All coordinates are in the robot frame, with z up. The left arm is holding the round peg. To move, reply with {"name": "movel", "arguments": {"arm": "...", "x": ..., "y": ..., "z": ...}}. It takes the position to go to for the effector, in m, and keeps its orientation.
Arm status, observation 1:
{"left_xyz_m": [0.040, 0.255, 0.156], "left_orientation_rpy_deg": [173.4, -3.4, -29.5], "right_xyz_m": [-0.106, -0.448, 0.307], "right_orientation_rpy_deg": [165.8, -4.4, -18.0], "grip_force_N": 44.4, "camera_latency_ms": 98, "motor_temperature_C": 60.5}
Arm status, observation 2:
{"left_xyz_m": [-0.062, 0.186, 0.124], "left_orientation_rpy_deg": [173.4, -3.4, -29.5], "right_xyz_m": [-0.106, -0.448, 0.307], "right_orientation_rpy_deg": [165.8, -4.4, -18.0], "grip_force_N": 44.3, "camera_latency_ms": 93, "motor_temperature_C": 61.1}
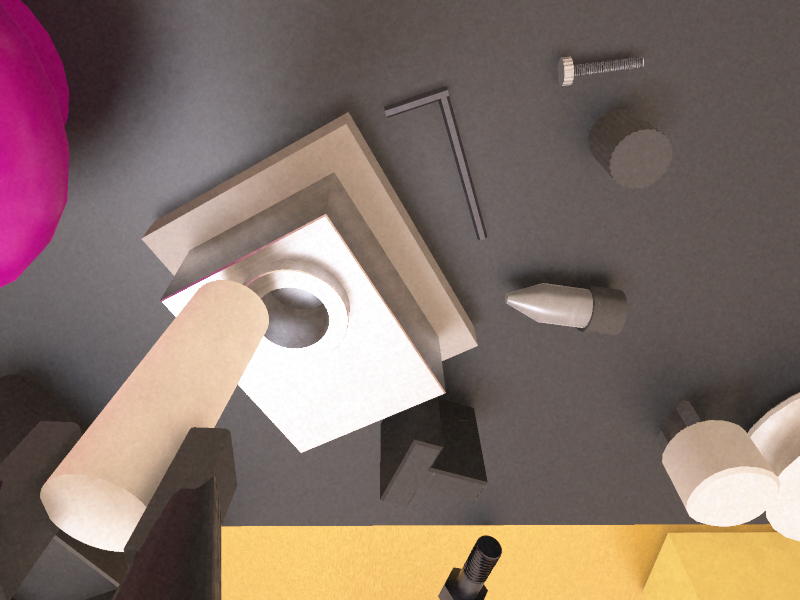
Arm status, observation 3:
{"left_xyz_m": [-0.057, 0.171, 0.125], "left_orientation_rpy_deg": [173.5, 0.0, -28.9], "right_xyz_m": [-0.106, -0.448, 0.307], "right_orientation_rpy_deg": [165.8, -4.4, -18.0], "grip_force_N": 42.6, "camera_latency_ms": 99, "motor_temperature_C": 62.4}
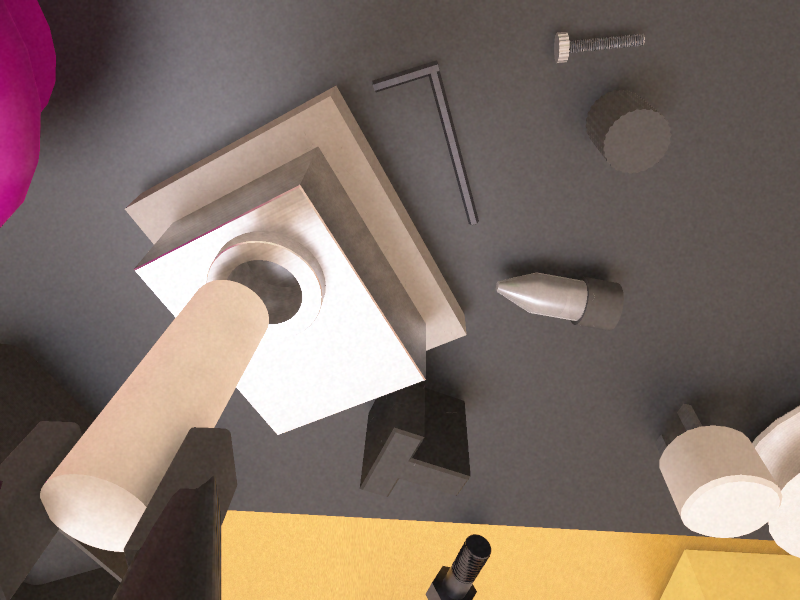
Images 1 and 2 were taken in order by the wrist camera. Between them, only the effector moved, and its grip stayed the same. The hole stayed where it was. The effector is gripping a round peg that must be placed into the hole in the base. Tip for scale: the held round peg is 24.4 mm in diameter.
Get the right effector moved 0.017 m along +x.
{"name": "movel", "arguments": {"arm": "right", "x": -0.089, "y": -0.448, "z": 0.307}}
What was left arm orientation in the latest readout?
[173.5, 0.0, -28.9]
